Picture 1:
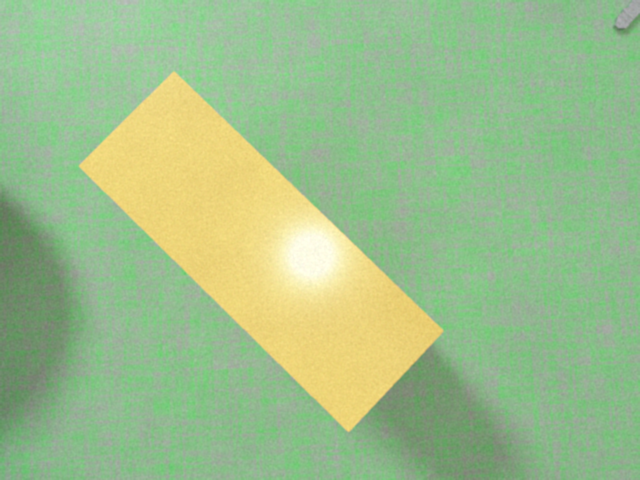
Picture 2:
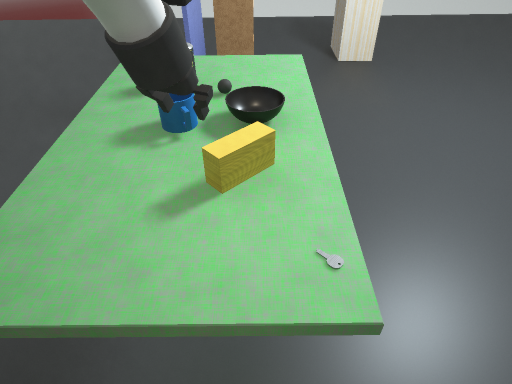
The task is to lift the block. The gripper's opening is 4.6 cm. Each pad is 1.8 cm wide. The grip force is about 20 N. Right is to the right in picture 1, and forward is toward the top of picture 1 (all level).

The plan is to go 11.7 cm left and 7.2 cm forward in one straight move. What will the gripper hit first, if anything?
Nothing
